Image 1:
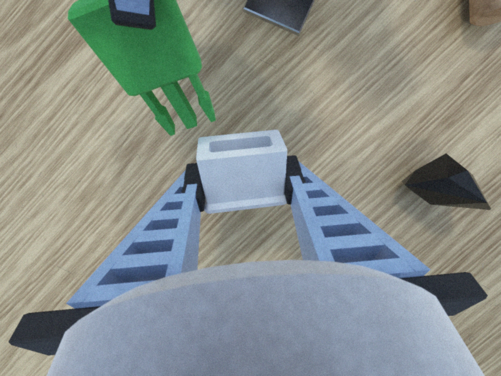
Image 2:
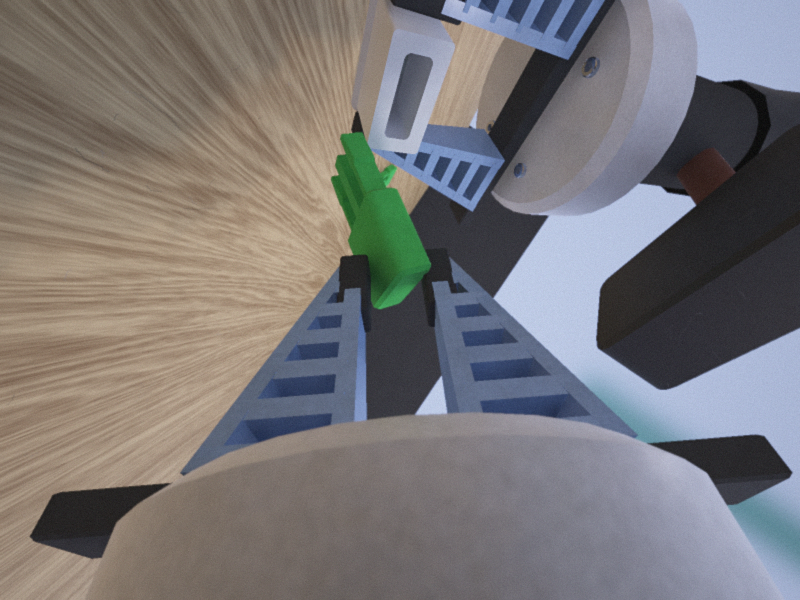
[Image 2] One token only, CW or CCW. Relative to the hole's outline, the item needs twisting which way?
CW

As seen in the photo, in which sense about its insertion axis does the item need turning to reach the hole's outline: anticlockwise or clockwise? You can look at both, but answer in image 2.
clockwise

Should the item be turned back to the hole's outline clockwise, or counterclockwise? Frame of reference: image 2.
clockwise

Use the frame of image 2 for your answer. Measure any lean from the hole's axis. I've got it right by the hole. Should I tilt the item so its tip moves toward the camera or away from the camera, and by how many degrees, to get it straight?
Tip away from the camera, 19°

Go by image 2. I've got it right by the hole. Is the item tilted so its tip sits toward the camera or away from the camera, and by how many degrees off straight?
Tip toward the camera, 19°

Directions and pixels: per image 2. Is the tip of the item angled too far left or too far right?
Too far left

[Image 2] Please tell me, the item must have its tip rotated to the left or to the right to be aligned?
To the right.

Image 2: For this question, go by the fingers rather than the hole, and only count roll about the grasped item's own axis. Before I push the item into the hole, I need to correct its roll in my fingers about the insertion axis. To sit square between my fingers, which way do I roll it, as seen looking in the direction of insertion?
Counterclockwise

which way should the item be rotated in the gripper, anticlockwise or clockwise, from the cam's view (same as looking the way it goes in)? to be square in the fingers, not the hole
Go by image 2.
anticlockwise

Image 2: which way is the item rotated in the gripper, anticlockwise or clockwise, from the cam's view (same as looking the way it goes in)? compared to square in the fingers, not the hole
clockwise

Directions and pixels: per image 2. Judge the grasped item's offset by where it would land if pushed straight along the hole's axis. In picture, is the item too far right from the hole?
No

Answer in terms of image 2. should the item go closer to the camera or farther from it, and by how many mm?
closer to the camera, 8 mm

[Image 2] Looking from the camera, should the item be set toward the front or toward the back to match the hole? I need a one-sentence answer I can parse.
It should be set toward the front.

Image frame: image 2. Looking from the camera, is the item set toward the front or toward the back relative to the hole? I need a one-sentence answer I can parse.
It is set toward the back.
